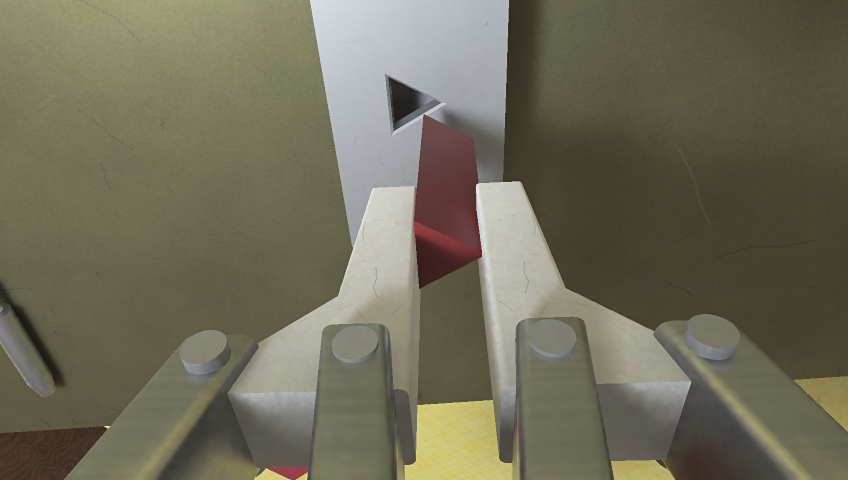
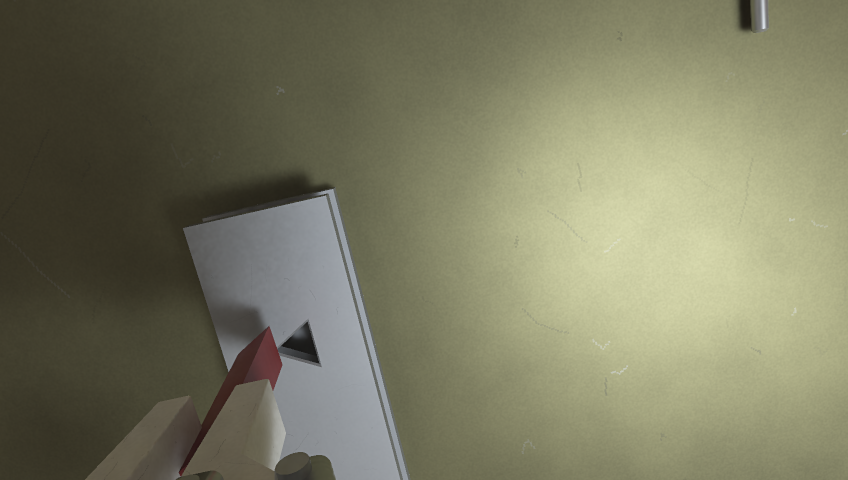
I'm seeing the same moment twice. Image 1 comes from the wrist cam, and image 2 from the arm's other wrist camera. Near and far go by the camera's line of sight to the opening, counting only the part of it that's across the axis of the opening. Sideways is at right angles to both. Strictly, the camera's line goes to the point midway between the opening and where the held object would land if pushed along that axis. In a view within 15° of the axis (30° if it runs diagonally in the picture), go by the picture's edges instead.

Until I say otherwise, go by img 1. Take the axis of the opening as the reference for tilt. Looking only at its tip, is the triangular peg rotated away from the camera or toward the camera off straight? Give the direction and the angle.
Away from the camera, 6°
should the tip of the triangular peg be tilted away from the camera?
no
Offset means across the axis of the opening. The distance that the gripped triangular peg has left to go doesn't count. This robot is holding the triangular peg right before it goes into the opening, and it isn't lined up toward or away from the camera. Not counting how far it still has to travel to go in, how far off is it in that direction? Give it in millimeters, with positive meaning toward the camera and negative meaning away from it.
-3.6 mm
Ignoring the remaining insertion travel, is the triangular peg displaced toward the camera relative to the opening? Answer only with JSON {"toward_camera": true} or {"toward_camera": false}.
{"toward_camera": false}
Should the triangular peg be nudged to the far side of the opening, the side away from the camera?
No
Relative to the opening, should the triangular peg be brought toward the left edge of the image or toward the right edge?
It should be brought toward the left edge.
